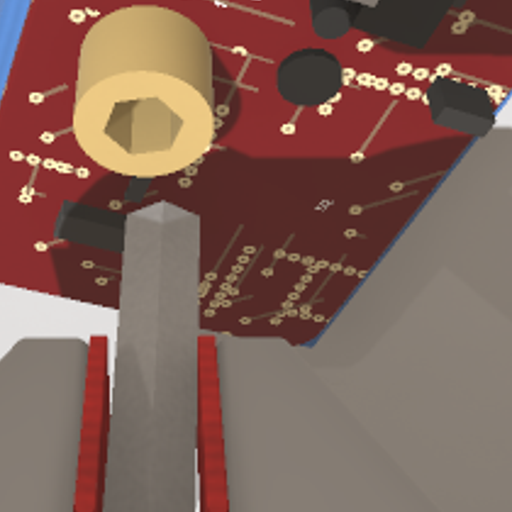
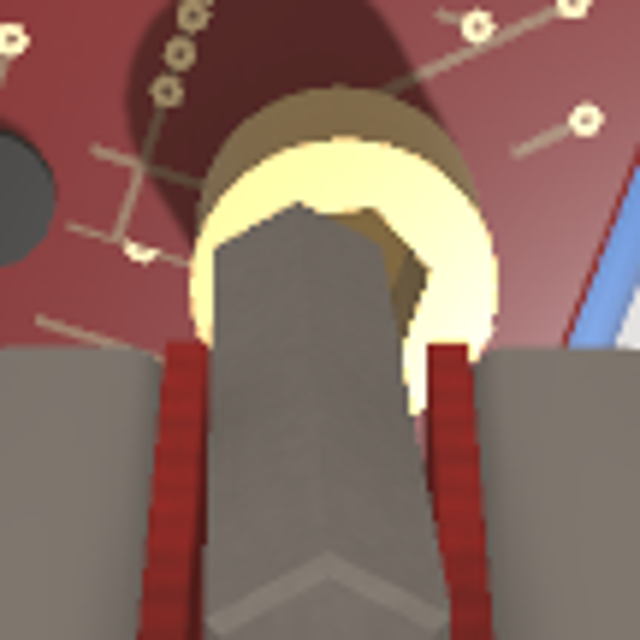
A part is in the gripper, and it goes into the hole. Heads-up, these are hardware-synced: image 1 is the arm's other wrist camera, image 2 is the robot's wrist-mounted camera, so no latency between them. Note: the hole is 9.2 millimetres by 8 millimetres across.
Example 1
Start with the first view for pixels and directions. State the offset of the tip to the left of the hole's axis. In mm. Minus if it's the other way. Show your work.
Tip at [163, 226], hole at [143, 126]
Gap along the axis ≈ 11.6 mm
Pushed straight in, it lands at [164, 151]
Its miss has a component of 21.9 px to the right
Scale that way ≈ 8.87 px/mm
Offset = 21.9 / 8.87 = 2.5 mm
Answer: -2.5
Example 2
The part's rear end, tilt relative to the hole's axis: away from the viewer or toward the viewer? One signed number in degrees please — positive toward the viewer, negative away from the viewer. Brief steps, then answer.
If it were straight, the part would be seen about 47° from end-on
It's seen about 47° from end-on
Its rear end leans 47 - 47 = 0°
Answer: 0
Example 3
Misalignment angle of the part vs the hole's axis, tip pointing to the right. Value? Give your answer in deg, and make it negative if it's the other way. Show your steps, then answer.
Tip at [163, 226]
30 mm back along its center line: [151, 477]
If it were straight, that would be at [158, 479]
The difference has a component of 7.3 px to the left
At about 11.46 px/mm, that's 7.3 / 11.46 = 0.6 mm
Its rear end leans asin(0.6 / 30) = 1° that way, so its tip points to the right
Answer: 1
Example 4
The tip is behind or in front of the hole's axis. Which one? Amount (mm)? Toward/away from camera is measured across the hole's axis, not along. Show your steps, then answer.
The first view: tip at [163, 226], hole at [143, 126]
The second view: tip at [297, 288], hole at [343, 287]
Let g be the gap along the axis, d the offset away from the first view's camera, and s the offset to the right in the first view
s ≈ 2.5 mm
In the first view it looks 10.5 mm out along the axis: 0.67 g + 0.74 d - 0.01 s = 10.5
In the second view it looks -0.1 mm out along the axis: 0.31 g - 0.95 d - 0.09 s = -0.1
Solving: g = 11.7 mm, d = 3.7 mm
Answer: behind, 3.7 mm
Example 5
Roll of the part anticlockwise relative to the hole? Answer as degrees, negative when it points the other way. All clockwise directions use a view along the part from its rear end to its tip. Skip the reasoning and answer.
19
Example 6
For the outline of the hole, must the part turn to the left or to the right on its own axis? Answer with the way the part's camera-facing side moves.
right
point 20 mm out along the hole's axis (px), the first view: [138, 263]
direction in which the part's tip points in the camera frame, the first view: [0.04, -0.75, 0.67]
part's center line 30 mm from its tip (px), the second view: [318, 561]
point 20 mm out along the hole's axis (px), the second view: [353, 429]
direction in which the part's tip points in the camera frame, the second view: [-0.04, -0.25, 0.97]
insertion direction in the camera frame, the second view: [-0.02, -0.25, 0.97]
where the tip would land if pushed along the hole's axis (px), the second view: [296, 218]
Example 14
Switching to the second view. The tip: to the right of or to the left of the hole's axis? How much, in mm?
left, 2.2 mm
